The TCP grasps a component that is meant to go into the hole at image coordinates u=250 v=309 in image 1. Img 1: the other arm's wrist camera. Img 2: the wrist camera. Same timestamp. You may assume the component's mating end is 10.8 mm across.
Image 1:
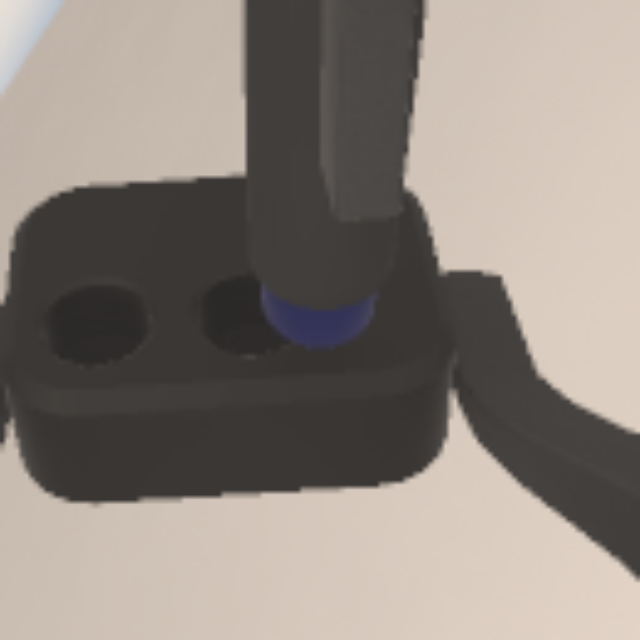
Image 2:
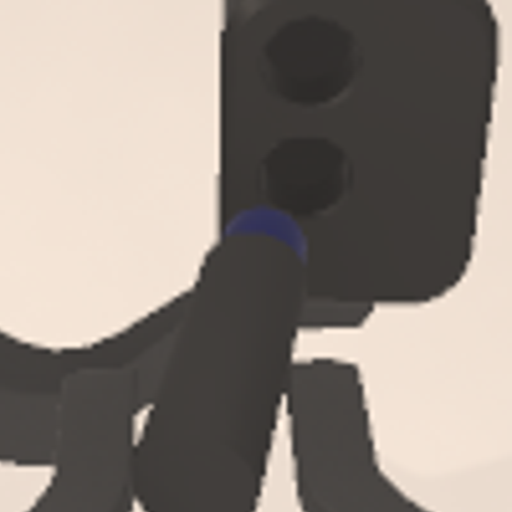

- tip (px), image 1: [318, 302]
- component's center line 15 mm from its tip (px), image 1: [323, 204]
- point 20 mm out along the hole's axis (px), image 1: [242, 158]
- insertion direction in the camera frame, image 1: [0.08, 0.77, 0.63]
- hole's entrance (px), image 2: [304, 179]
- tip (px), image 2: [264, 242]
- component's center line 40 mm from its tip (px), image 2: [205, 443]
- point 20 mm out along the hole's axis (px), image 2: [310, 261]
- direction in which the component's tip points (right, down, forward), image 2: [0.22, -0.53, 0.82]
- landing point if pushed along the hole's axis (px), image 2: [264, 220]
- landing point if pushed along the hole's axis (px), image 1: [318, 340]
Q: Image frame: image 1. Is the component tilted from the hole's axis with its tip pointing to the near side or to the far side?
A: far side
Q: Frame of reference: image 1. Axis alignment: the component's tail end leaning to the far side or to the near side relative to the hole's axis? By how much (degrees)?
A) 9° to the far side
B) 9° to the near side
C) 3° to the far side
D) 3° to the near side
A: B
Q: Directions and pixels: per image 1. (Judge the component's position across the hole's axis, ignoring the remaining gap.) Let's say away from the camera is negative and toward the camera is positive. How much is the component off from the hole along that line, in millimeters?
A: +4.5 mm
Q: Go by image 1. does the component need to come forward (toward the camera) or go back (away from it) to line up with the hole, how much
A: back, 4.5 mm
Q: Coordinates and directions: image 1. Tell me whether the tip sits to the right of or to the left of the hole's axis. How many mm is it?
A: right, 6.7 mm
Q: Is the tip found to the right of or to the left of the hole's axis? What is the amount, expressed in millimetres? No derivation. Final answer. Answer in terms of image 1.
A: right, 6.7 mm
